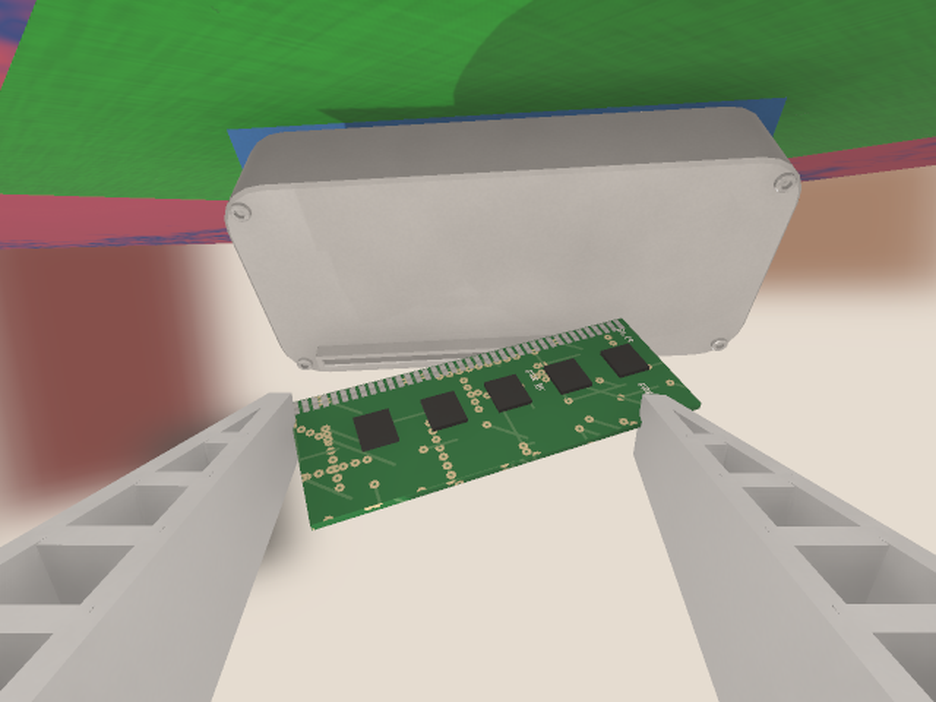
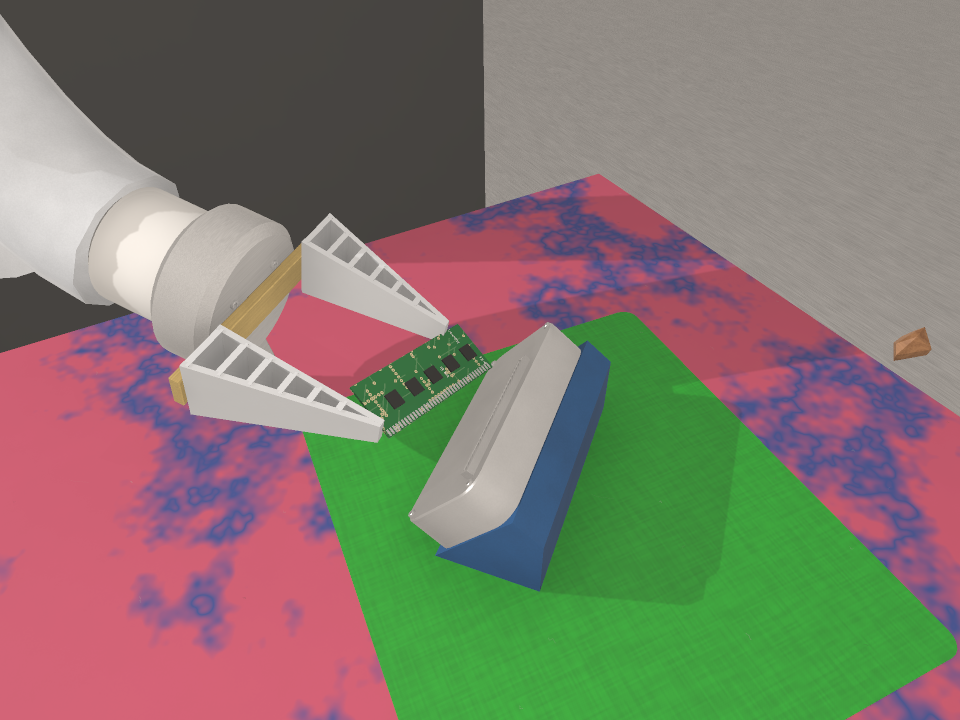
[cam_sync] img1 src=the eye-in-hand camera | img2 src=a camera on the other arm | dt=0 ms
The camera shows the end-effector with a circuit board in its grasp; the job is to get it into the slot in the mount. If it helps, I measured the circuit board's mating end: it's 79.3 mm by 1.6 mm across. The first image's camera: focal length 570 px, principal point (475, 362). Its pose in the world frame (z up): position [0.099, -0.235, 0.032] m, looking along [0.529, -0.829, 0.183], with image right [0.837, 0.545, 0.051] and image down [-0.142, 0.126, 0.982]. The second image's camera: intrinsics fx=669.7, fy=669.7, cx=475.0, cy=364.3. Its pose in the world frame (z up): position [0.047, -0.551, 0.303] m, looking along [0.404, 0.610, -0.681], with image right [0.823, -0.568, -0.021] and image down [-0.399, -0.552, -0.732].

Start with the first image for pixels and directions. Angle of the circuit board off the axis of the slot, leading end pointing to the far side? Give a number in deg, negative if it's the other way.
8
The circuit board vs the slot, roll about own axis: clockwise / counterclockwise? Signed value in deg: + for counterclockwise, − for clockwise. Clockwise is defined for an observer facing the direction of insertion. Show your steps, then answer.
Across its leading end, its midline runs from (297, 403) to (614, 321)
Matched to the slot, that would run from (300, 410) to (615, 314)
So it's rolled about 4° clockwise
=> -4
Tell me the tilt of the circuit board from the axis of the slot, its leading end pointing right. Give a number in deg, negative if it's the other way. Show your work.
Leading end at (467, 359)
30 mm back along its center line: (522, 457)
If it were straight, that would be at (469, 477)
The difference has a component of 52.3 px right
At about 5.25 px/mm, that's 52.3 / 5.25 = 10.0 mm
Its back end leans asin(10.0 / 30) = 19° that way, so its leading end points left
=> -19
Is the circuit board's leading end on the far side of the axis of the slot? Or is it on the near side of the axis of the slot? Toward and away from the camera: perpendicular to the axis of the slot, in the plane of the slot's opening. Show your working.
The first image: leading end at (467, 359), slot at (468, 356)
The second image: leading end at (444, 400), slot at (495, 409)
Let g be the gap along the axis, d the offset away from the first image's camera, and s the offset to the right in the first image
s ≈ -0.1 mm
In the first image it looks 0.7 mm out along the axis: 0.75 g + 0.66 d = 0.7
In the second image it looks 22.8 mm out along the axis: 0.96 g - 0.21 d + 0.17 s = 22.8
Solving: g = 19.2 mm, d = -20.8 mm
=> near side
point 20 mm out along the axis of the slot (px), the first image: (469, 416)
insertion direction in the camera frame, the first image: [-0.02, -0.76, 0.65]
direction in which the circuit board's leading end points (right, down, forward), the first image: [-0.35, -0.62, 0.70]
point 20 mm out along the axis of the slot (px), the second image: (465, 384)
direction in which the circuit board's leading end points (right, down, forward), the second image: [0.63, 0.77, -0.11]
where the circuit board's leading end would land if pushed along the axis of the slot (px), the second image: (472, 423)
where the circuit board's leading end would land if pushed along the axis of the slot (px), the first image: (466, 300)
